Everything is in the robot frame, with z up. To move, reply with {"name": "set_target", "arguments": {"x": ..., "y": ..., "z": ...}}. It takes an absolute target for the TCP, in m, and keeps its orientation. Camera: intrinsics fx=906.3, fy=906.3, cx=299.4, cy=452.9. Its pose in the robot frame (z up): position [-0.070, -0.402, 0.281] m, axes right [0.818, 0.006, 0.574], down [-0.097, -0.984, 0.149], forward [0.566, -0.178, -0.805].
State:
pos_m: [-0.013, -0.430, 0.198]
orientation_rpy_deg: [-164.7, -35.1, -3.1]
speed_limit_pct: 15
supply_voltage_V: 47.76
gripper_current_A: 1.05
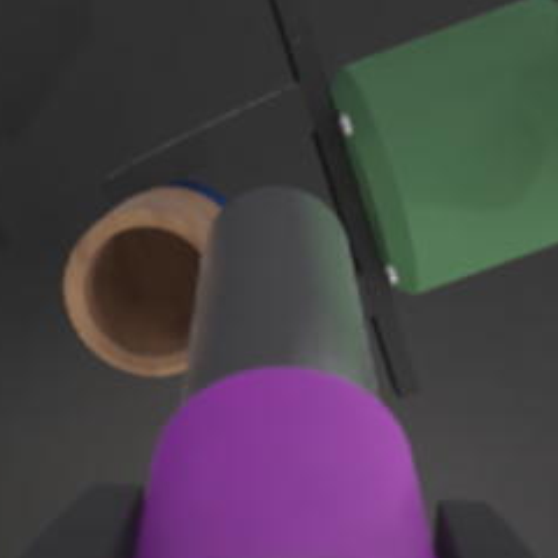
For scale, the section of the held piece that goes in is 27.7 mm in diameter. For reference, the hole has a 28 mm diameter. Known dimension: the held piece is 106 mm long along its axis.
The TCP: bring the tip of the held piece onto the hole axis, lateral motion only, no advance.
{"name": "set_target", "arguments": {"x": -0.033, "y": -0.441, "z": 0.180}}
